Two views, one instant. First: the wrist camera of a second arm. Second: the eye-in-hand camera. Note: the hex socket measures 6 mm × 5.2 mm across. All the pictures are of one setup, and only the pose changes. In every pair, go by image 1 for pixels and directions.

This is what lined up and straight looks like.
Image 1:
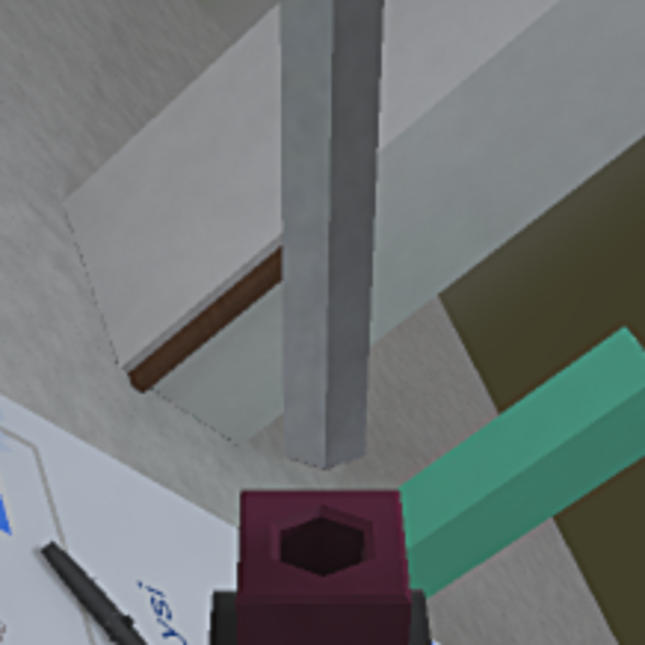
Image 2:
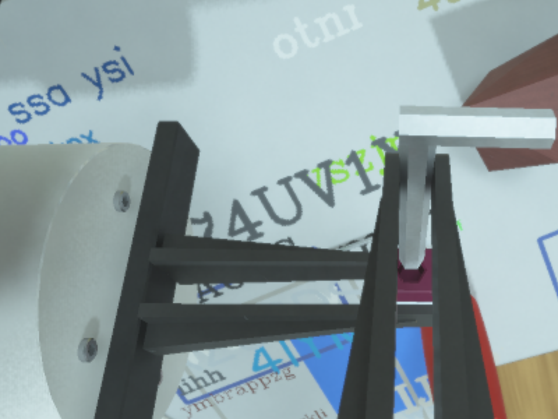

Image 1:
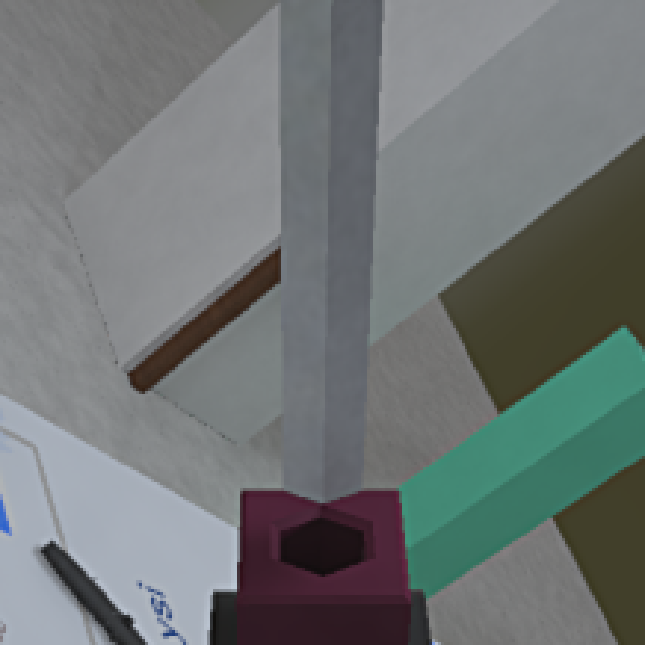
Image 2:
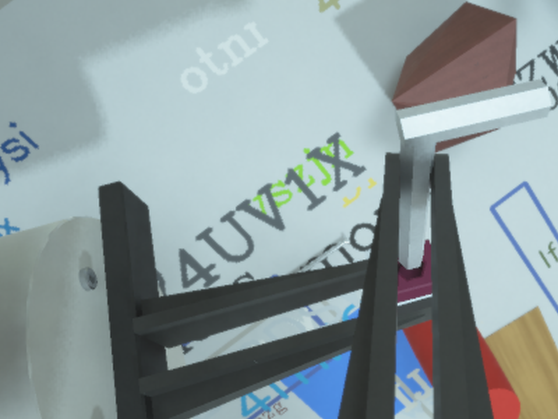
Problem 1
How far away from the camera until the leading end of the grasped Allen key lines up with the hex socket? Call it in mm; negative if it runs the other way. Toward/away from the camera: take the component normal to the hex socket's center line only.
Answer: 0.0
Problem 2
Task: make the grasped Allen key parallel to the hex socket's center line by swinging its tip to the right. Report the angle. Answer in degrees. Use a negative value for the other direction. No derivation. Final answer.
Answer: 0
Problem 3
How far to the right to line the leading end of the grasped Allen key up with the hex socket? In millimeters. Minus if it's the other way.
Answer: 0.1
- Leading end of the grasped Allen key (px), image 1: (322, 481)

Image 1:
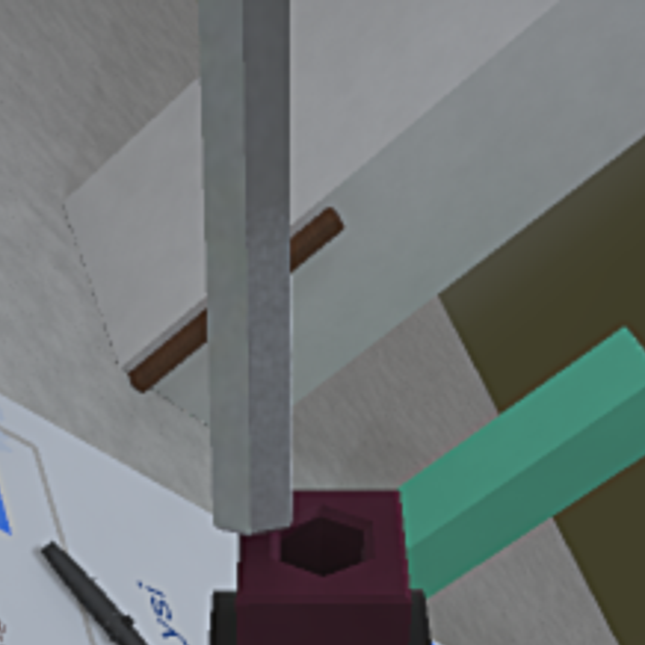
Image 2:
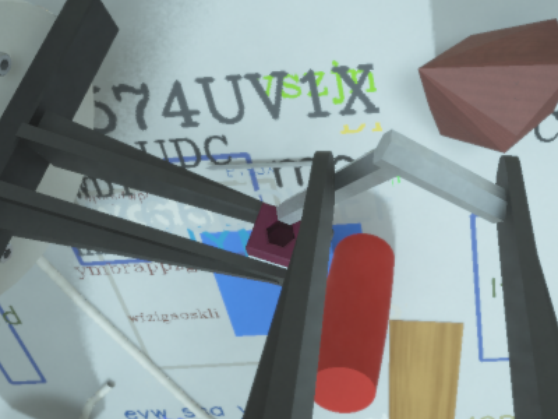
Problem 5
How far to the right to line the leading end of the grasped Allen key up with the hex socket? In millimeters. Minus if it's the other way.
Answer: 4.1
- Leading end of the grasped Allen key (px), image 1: (252, 524)

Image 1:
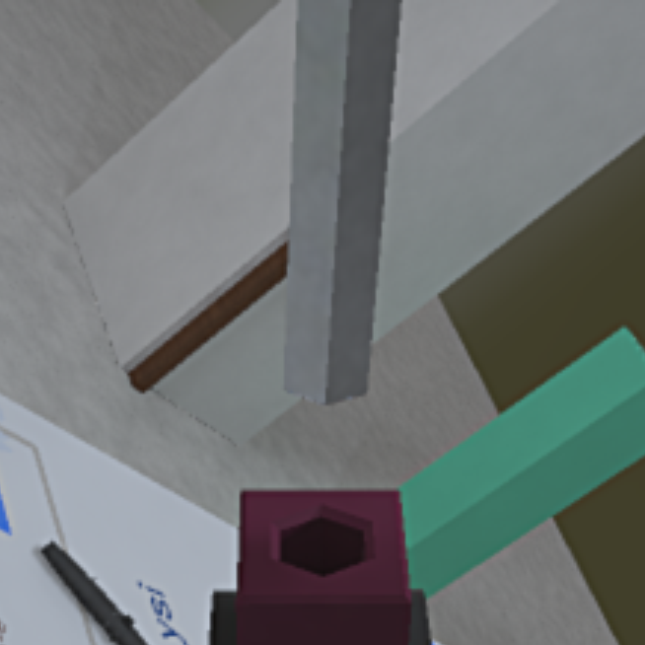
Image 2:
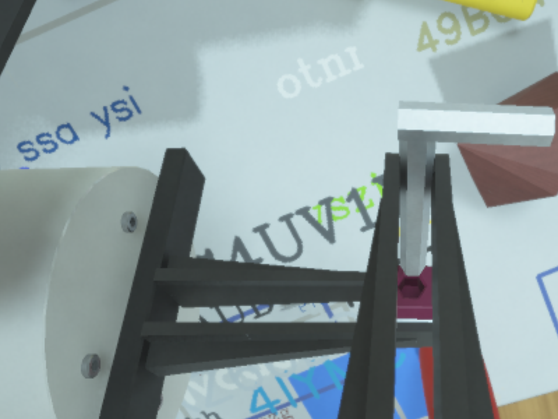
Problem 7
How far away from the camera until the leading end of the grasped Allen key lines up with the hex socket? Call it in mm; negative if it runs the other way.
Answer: -0.1
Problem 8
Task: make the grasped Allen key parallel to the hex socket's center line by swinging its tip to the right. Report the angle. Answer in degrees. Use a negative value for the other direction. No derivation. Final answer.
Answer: 2
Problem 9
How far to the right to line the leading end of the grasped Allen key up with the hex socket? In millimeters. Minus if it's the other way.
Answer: 0.0
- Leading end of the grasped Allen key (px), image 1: (325, 383)
